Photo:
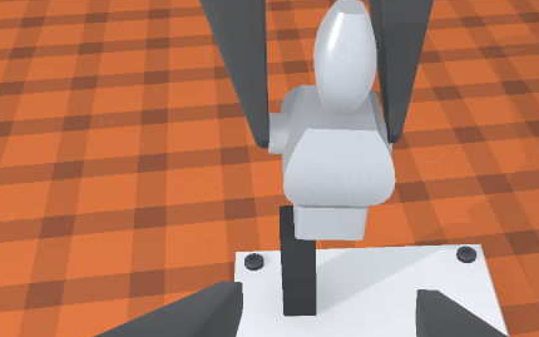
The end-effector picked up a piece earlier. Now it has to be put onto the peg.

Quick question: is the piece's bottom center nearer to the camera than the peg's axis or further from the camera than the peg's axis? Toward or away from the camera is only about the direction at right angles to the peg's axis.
Further
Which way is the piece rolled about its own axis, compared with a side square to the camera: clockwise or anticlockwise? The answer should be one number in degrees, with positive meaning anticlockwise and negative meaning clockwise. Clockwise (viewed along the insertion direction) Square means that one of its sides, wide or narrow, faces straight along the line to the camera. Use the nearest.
8.3
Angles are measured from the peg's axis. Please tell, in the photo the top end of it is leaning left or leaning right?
right
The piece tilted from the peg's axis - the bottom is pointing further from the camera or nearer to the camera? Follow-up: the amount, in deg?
Nearer, 0.6 degrees
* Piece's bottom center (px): (326, 213)
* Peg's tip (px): (297, 221)
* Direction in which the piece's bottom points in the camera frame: [-0.08, 0.76, 0.64]
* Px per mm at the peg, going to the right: 4.1
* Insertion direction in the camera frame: [0.00, 0.76, 0.65]
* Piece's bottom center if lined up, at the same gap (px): (297, 216)
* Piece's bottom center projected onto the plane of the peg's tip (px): (326, 217)
